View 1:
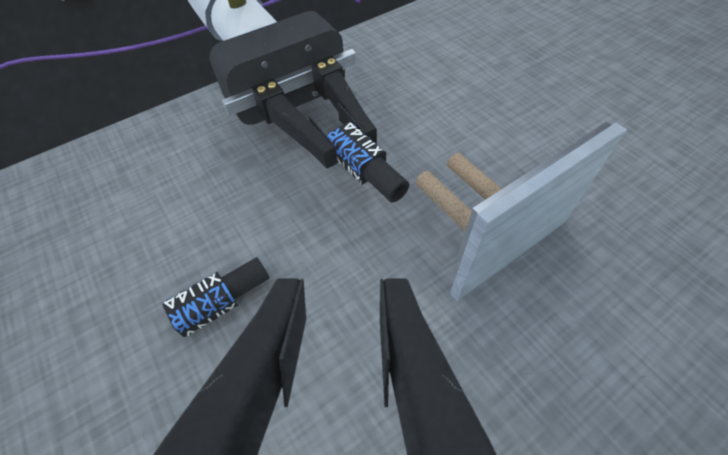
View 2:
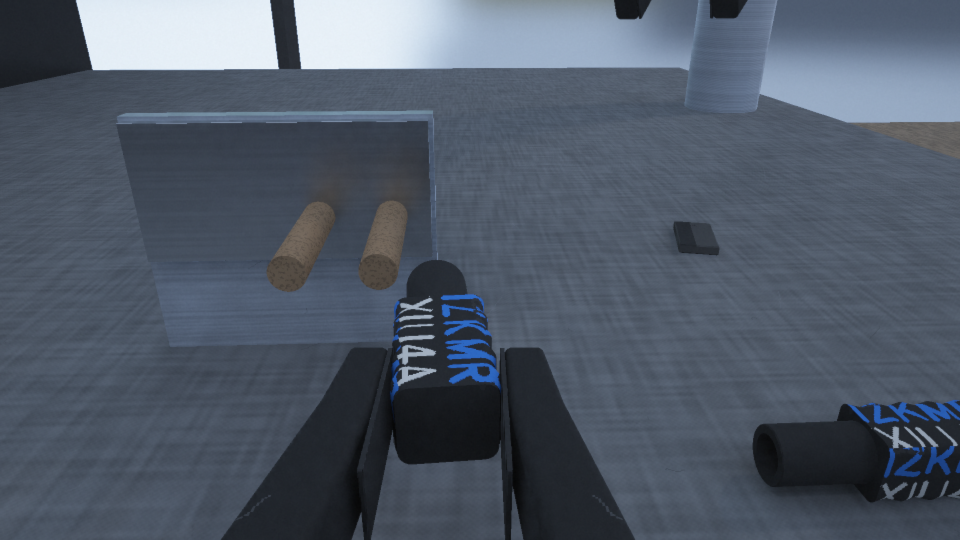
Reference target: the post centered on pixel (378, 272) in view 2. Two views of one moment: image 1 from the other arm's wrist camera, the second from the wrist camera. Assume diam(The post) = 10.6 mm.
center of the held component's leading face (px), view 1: (399, 192)
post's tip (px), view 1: (422, 178)
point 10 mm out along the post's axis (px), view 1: (412, 167)
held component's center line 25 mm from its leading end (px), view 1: (372, 167)
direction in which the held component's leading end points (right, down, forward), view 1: [0.62, 0.64, -0.45]
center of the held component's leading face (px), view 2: (436, 286)
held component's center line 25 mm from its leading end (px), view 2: (440, 331)
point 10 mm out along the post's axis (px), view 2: (374, 288)
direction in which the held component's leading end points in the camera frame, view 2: [-0.10, -0.40, 0.91]
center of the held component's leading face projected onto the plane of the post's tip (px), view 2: (436, 283)
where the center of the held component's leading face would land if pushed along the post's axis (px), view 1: (401, 194)
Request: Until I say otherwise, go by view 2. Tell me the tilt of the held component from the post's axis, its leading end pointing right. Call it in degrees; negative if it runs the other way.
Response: -3
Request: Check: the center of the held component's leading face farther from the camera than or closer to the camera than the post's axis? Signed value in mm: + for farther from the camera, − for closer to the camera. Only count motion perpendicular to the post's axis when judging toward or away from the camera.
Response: 1.0
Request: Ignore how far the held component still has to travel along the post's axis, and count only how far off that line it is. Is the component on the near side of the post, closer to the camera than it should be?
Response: No
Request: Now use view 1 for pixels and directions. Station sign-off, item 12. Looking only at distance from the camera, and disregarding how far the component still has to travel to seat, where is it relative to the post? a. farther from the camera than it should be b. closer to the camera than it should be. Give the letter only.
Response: b
